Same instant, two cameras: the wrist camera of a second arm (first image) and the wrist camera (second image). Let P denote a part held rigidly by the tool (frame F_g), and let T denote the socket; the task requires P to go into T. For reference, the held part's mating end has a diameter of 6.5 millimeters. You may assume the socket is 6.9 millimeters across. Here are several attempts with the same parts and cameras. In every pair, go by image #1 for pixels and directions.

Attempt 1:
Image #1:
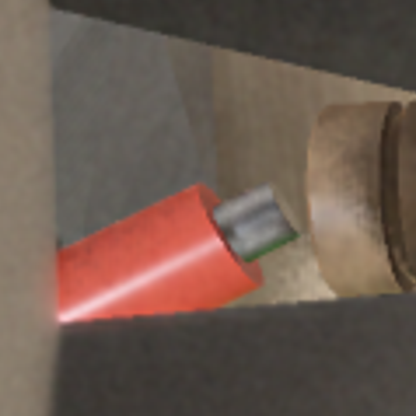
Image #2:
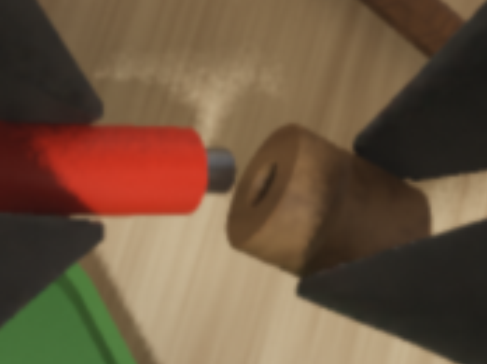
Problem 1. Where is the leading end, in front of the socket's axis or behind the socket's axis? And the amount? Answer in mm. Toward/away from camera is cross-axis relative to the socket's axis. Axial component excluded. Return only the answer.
1.4 mm behind
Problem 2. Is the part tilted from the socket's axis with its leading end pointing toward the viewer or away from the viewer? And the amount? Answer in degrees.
7° away
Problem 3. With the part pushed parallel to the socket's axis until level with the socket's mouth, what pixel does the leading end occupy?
x=338, y=204
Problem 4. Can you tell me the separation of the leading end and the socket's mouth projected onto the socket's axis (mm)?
5.0

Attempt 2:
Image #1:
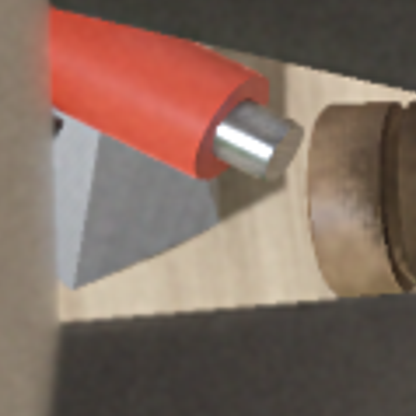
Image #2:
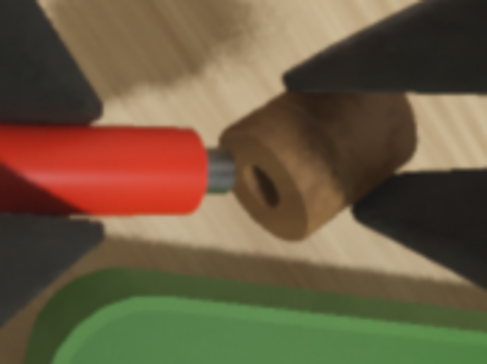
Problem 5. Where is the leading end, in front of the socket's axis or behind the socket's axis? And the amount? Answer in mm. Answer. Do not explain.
0.5 mm in front
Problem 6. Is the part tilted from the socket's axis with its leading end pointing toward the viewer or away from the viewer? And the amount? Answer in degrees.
4° toward
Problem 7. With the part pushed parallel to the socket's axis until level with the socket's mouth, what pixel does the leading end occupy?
x=329, y=150
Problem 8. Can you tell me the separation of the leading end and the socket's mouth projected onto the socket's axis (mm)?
4.1

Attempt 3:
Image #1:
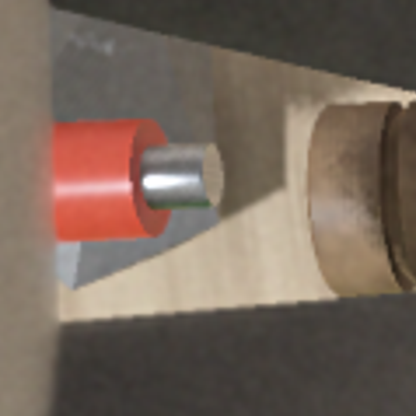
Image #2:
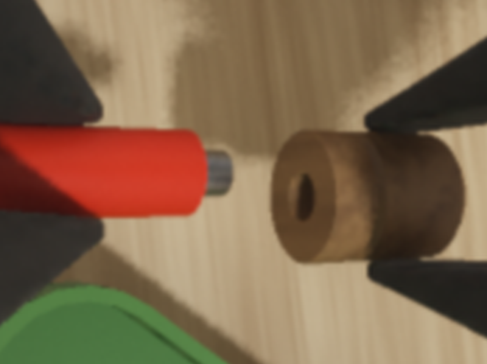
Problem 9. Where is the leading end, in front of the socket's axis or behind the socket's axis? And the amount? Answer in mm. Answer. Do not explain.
1.7 mm behind
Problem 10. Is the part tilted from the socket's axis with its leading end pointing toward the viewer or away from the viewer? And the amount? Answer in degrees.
2° away
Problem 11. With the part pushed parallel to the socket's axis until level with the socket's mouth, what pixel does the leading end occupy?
x=336, y=167
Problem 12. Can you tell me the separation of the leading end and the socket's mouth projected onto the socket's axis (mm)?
11.6

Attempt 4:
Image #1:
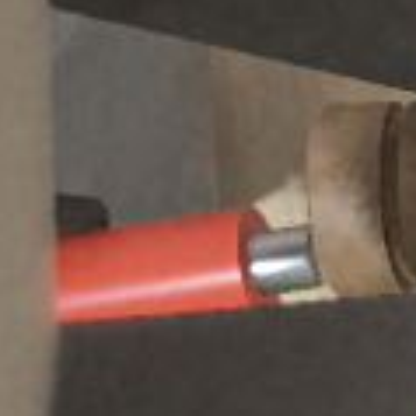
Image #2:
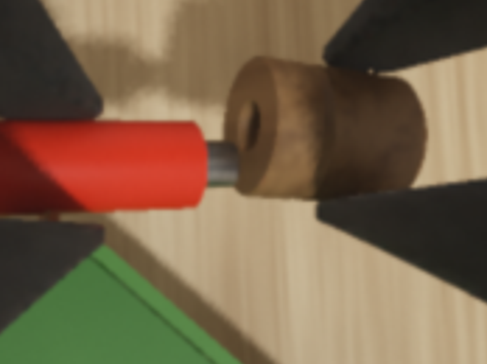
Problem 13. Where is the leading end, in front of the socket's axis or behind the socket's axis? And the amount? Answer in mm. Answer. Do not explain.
0.6 mm behind
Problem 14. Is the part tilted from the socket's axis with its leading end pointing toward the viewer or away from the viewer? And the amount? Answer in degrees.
1° toward
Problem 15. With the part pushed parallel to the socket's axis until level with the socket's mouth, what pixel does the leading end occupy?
x=339, y=253
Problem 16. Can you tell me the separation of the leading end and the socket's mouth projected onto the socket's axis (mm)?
2.0
